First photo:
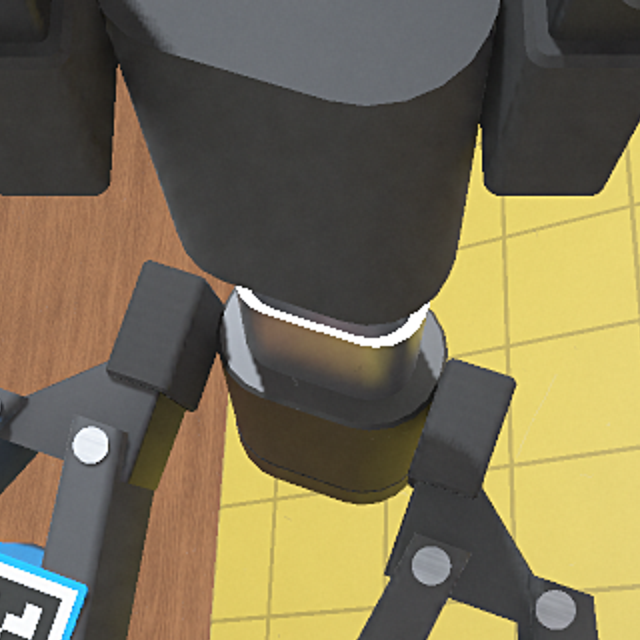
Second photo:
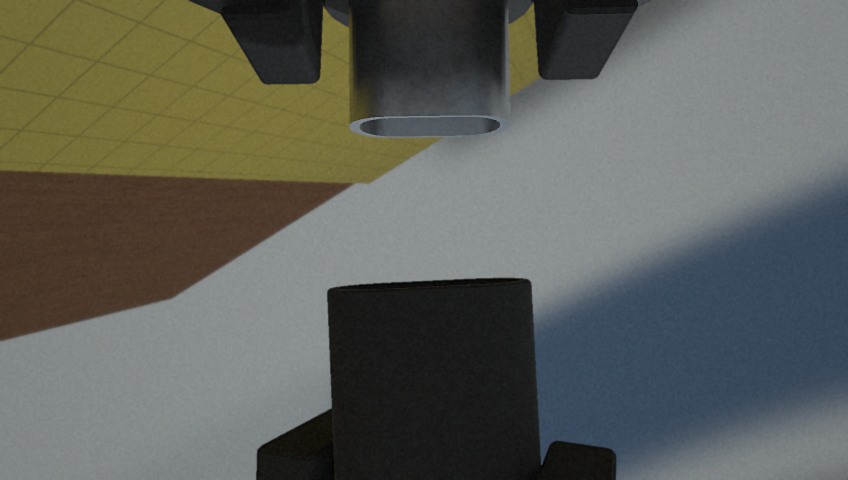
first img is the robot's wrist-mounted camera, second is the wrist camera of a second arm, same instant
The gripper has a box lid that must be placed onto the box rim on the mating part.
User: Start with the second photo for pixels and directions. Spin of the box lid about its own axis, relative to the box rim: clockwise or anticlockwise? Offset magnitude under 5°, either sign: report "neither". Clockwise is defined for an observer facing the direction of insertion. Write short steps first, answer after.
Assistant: Across its leading end, its midline runs from [327, 288] to [529, 278]
Matched to the box rim, that would run from [328, 288] to [529, 278]
So it's rolled about 2° clockwise
=> neither
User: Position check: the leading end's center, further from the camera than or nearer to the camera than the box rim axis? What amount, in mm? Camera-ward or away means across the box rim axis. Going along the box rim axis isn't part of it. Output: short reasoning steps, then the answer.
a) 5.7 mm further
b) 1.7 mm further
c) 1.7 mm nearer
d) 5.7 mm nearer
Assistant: The second photo: leading end at [428, 283], box rim at [429, 127]
The first photo: leading end at [315, 225], box rim at [331, 280]
Let g be the gap along the axis, d the offset away from the second photo's camera, and s the offset to the right in the second photo
s ≈ -0.4 mm
In the second photo it looks 20.8 mm out along the axis: 0.97 g + 0.23 d = 20.8
In the first photo it looks 5.1 mm out along the axis: 0.44 g + 0.84 d + 0.3 s = 5.1
Solving: g = 22.8 mm, d = -5.7 mm
=> d
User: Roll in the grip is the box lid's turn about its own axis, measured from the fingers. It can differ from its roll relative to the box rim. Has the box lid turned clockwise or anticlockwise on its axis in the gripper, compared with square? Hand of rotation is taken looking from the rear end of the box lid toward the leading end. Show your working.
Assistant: Across its leading end, its midline runs from [327, 288] to [529, 278]
Square in the fingers, that would run from [340, 285] to [530, 280]
So it's rolled about 22° clockwise
=> clockwise
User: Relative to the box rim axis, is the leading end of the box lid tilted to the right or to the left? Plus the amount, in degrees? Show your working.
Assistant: Leading end at [428, 283]
20 mm back along its center line: [435, 431]
If it were straight, that would be at [430, 431]
The difference has a component of 5.2 px to the right
At about 7.39 px/mm, that's 5.2 / 7.39 = 0.7 mm
Its rear end leans asin(0.7 / 20) = 2° that way, so its leading end points to the left
=> 2° left
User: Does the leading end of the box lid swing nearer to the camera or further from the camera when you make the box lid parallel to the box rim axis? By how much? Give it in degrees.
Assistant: 0°
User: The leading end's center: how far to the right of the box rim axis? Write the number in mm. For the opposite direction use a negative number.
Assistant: -0.4
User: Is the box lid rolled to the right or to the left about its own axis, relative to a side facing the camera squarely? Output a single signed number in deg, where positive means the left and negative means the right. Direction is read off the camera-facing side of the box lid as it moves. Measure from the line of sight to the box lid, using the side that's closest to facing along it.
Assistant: -1
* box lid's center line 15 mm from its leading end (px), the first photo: [306, 132]
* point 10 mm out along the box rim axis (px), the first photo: [331, 238]
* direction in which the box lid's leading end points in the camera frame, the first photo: [0.09, 0.28, 0.96]
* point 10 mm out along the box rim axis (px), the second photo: [430, 194]
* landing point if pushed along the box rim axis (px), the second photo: [426, 117]
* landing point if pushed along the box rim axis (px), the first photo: [317, 324]
